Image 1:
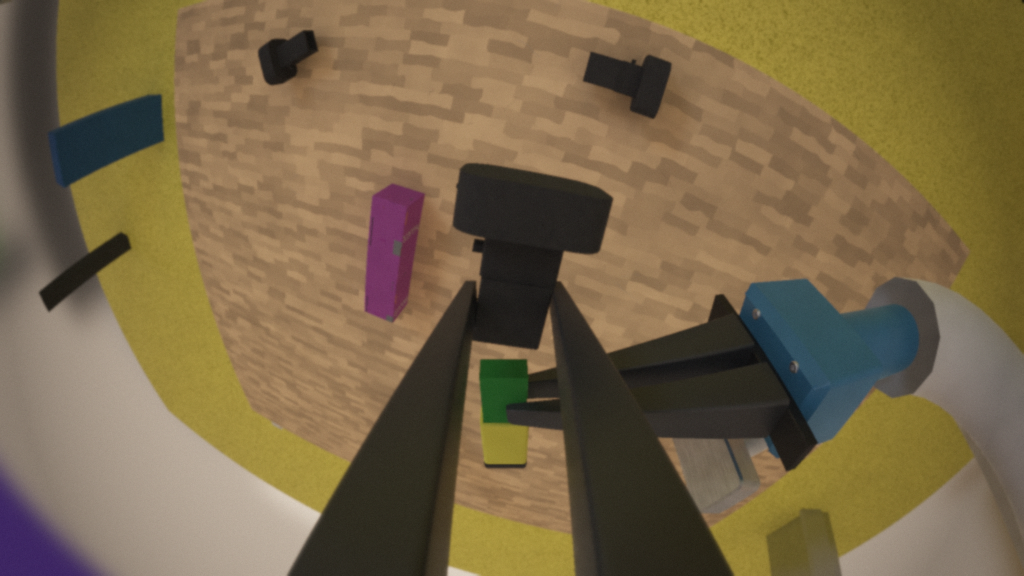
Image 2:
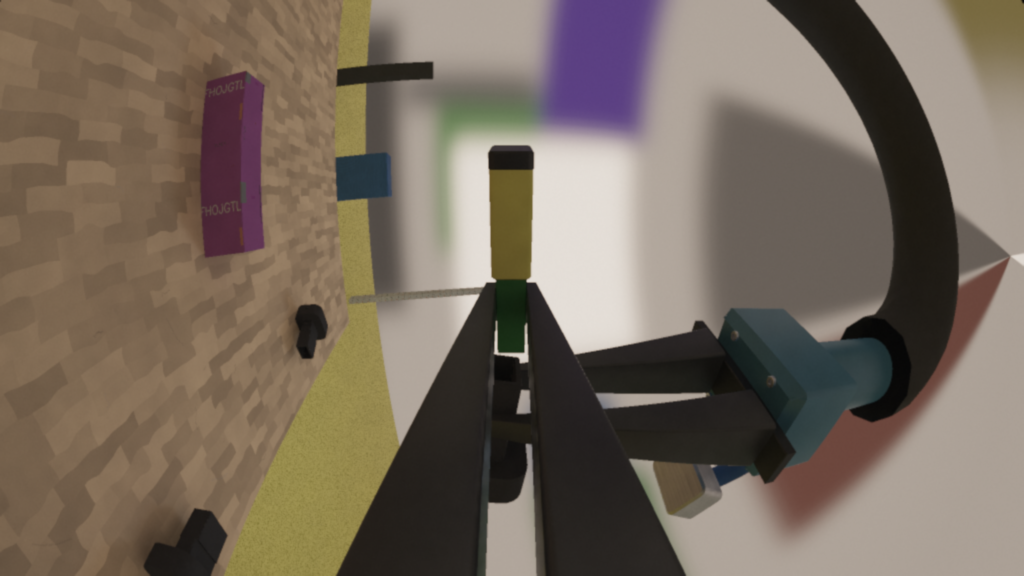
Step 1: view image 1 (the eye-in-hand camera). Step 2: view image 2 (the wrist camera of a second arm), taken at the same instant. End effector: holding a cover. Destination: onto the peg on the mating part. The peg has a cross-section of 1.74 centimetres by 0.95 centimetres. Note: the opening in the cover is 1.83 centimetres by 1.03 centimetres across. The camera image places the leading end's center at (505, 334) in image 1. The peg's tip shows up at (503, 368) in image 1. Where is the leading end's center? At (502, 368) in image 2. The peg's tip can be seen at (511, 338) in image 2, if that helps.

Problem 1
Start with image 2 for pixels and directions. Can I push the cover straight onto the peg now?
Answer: Not yet. Tilt the cover's back end 9° to the right and 10° away from the viewer, pivoting on its leading end. Move the cover 3.3 mm to the right and 0.7 mm away from the viewer. Then slide it straight on.
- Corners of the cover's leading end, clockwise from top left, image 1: (474, 319), (535, 328), (538, 350), (471, 341)
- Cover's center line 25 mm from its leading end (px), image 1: (518, 267)
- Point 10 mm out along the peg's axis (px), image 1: (503, 348)
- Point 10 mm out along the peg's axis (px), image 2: (511, 360)
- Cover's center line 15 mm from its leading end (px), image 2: (496, 400)
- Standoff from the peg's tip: 13.3 mm
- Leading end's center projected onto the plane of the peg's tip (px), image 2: (501, 339)
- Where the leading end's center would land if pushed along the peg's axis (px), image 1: (505, 361)

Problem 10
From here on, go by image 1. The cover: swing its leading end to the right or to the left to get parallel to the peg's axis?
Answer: Right

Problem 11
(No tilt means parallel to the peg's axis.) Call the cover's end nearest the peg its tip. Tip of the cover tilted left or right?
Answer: Left
